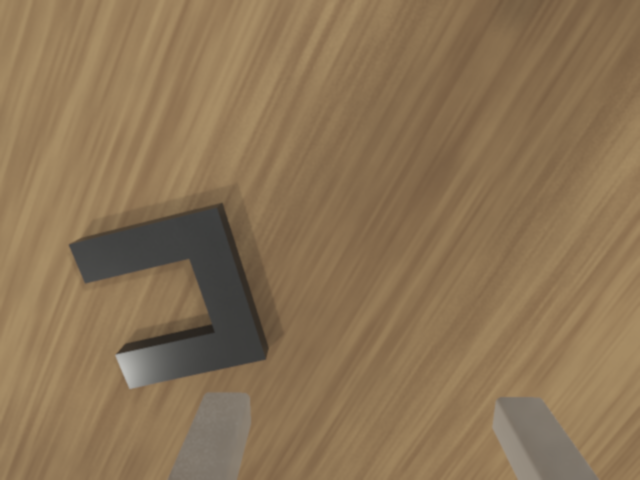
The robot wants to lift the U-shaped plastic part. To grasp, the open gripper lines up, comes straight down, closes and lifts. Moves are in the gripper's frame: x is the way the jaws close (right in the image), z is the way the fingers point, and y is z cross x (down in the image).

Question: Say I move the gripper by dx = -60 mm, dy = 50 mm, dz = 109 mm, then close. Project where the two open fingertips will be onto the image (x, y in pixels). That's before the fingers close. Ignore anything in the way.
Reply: [171, 354] and [287, 356]

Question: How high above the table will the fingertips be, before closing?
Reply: 7 mm

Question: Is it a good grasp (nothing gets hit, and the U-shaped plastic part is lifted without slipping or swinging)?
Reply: No

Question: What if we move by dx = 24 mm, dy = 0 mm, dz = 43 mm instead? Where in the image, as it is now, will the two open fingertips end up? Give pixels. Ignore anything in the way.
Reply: [344, 327] and [522, 329]

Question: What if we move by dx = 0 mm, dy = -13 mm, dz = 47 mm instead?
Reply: [273, 284] and [449, 286]

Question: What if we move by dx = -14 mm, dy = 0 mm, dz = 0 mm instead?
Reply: [191, 407] and [432, 411]
